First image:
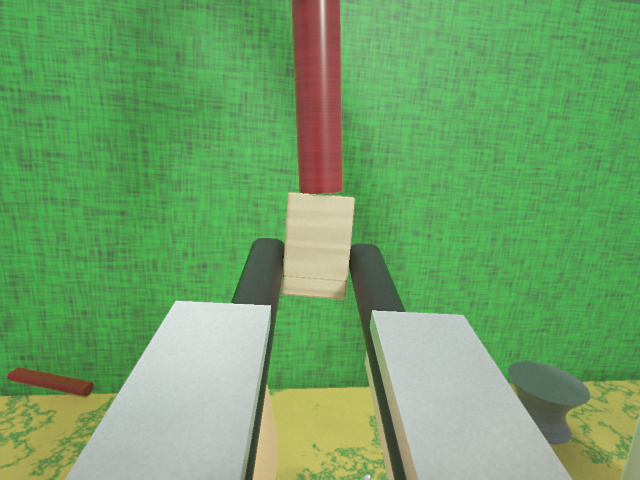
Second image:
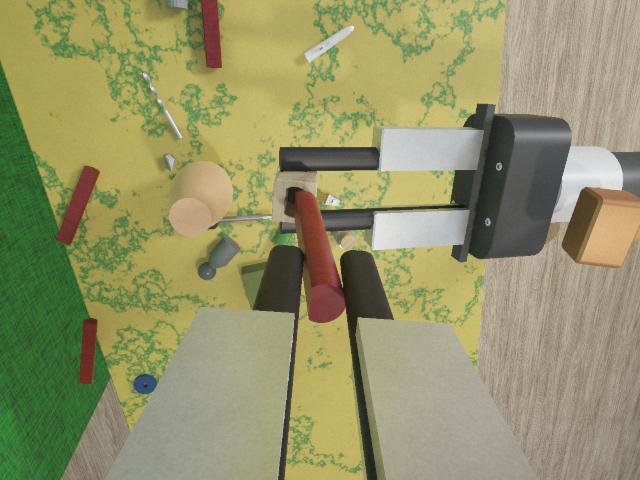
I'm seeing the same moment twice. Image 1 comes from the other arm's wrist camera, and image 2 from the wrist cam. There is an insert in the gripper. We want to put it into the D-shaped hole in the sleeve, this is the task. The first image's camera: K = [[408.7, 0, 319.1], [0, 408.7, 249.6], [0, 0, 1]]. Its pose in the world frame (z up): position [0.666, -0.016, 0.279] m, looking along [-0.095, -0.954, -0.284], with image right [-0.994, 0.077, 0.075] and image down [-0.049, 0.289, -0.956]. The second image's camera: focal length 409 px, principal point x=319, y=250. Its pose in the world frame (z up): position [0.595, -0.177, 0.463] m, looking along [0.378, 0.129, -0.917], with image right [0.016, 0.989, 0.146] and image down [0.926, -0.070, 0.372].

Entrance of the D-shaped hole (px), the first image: x=321, y=194
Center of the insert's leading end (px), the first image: x=320, y=191
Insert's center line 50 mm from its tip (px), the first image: x=316, y=31
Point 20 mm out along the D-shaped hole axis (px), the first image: x=326, y=137
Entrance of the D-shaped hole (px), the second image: x=294, y=202
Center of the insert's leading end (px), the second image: x=302, y=204
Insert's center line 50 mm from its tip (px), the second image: x=312, y=249
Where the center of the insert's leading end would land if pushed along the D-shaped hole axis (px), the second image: x=303, y=203
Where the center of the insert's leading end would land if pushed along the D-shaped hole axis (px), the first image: x=320, y=194

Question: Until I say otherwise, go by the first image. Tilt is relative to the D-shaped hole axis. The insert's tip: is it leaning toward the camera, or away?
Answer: away

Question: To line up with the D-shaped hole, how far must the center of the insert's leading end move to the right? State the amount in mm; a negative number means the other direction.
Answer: 0.4

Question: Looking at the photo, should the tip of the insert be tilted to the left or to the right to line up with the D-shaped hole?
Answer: To the left.

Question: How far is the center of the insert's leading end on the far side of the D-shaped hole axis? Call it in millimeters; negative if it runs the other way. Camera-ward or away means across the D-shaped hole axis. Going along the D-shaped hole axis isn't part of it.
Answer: -4.7

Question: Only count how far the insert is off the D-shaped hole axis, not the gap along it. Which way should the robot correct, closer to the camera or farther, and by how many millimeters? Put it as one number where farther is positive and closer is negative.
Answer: +4.7 mm
